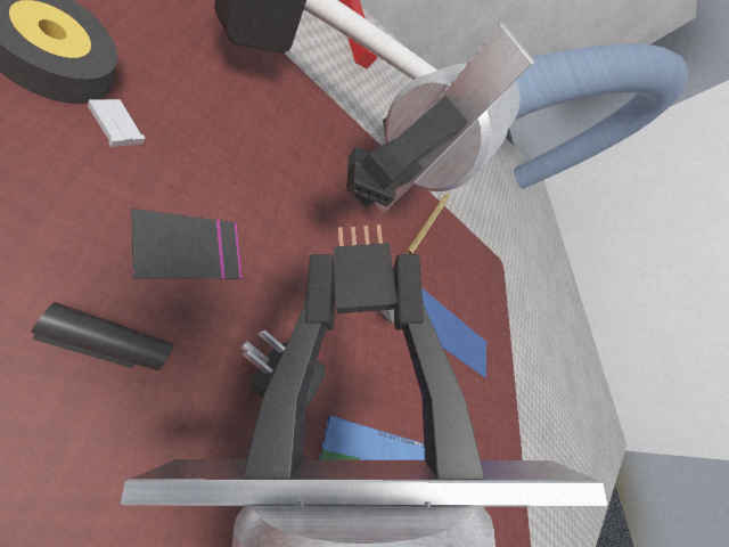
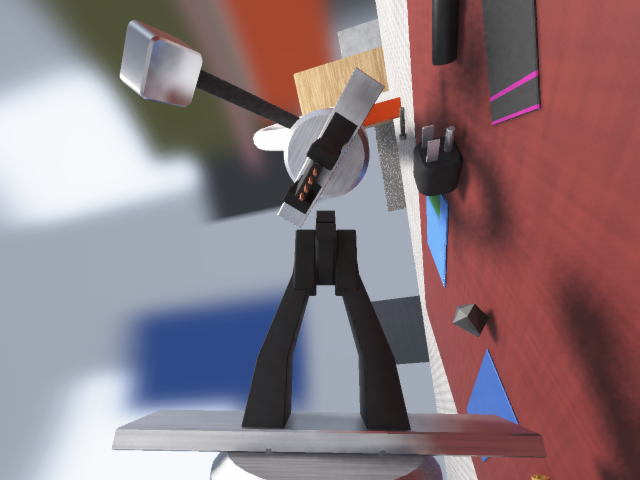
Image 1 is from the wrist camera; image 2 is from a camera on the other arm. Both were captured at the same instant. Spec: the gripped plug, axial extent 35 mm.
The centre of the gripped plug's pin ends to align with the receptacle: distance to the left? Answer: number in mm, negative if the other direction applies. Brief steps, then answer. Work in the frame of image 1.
Tip at (359, 227), receptacle at (371, 195)
Gap along the axis ≈ 28.8 mm
Pushed straight in, it lands at (360, 173)
Its miss has a component of 11.4 px to the left
Scale that way ≈ 2.17 px/mm
Offset = 11.4 / 2.17 = 5.3 mm
So: -5.3
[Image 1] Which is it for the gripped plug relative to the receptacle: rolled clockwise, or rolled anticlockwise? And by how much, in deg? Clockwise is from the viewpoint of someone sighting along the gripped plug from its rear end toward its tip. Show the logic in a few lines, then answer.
Across its tip, its midline runs from (338, 228) to (380, 225)
Matched to the receptacle, that would run from (340, 222) to (377, 231)
So it's rolled about 30° anticlockwise
So: 30° anticlockwise
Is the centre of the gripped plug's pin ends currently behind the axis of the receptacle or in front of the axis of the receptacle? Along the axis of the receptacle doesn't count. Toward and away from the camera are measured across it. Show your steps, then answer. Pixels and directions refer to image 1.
Image 1: tip at (359, 227), receptacle at (371, 195)
Image 2: tip at (308, 186), receptacle at (325, 233)
Let g be the gap along the axis, d the offset away from image 1's camera, and s the offset to the right in image 1
s ≈ -5.3 mm
In image 1 it looks 12.4 mm out along the axis: 0.75 g + 0.66 d + 0.01 s = 12.4
In image 2 it looks 24.2 mm out along the axis: 0.5 g - 0.43 d - 0.75 s = 24.2
Solving: g = 28.7 mm, d = -13.7 mm
So: in front
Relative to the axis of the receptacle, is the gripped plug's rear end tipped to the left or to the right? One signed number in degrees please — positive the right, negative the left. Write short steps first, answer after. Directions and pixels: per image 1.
Tip at (359, 227)
30 mm back along its center line: (365, 296)
If it were straight, that would be at (358, 296)
The difference has a component of 7.4 px to the right
At about 2.8 px/mm, that's 7.4 / 2.8 = 2.6 mm
Its rear end leans asin(2.6 / 30) = 5° that way, so its tip points to the left
So: 5
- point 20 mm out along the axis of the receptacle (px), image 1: (371, 229)
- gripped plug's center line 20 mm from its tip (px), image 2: (309, 177)
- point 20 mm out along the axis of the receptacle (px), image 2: (325, 213)
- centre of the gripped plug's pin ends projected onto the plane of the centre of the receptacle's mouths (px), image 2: (304, 210)
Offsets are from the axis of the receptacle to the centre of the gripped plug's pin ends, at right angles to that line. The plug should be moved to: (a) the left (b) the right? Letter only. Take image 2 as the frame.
b
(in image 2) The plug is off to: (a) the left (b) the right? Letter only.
a
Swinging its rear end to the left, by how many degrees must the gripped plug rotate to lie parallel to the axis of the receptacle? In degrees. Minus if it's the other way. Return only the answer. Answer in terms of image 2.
-1
